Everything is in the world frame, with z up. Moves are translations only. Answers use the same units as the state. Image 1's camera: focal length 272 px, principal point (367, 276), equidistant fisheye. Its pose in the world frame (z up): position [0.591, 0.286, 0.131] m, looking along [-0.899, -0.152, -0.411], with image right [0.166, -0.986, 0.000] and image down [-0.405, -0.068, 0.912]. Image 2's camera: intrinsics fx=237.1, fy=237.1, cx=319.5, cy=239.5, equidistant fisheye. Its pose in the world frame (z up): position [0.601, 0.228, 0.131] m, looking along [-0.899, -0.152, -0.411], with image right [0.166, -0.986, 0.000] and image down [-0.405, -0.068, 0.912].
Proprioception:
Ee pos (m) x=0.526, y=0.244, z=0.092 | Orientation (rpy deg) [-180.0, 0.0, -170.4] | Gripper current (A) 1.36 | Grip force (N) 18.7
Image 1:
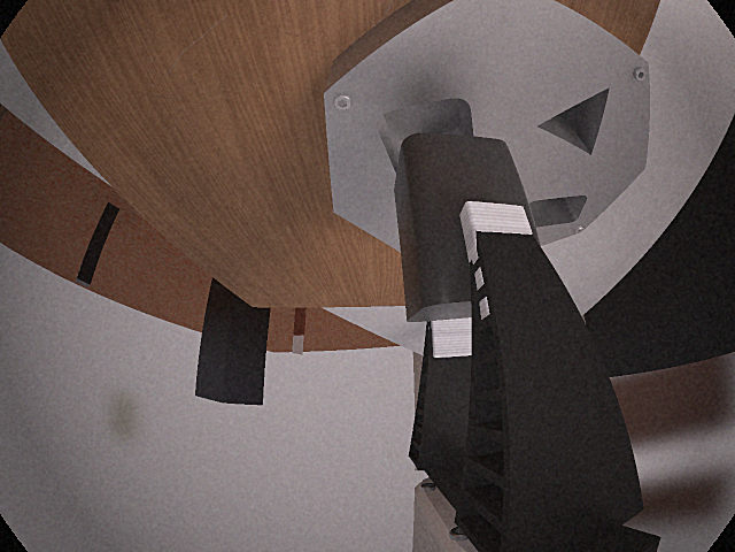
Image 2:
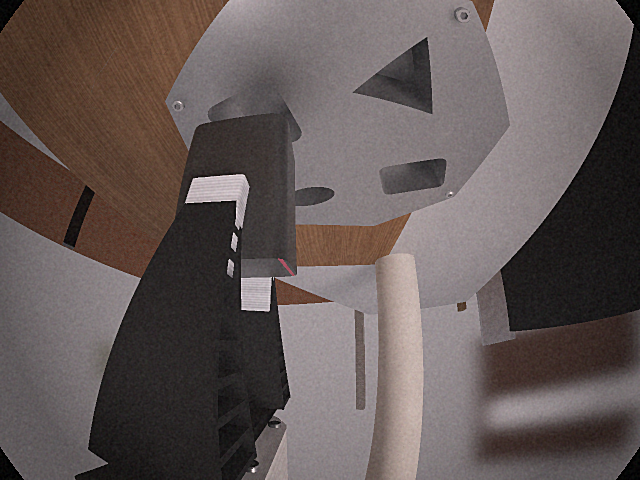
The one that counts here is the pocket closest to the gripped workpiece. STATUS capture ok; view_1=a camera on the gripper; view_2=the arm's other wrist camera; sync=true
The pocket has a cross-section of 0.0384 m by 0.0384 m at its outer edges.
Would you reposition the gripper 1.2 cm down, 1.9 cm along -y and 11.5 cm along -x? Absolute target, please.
x=0.411, y=0.225, z=0.080
